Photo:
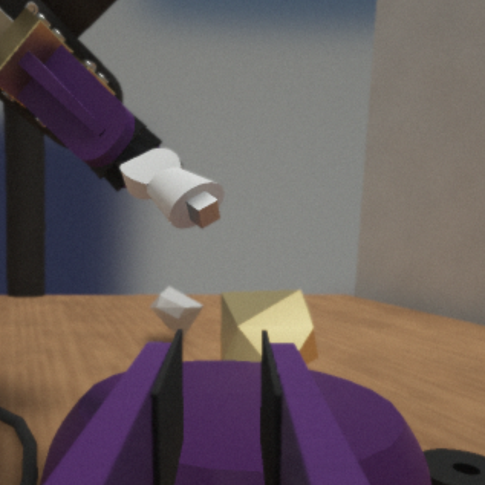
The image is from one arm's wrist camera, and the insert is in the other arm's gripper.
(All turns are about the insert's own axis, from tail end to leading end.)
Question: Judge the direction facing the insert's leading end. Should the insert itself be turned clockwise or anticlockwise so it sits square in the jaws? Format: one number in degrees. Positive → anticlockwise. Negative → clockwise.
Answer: 29
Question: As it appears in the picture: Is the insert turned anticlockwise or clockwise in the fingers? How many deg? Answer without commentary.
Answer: Clockwise, 29°
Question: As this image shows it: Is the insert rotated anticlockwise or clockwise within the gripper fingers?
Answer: Clockwise
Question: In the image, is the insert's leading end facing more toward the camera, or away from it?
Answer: Toward
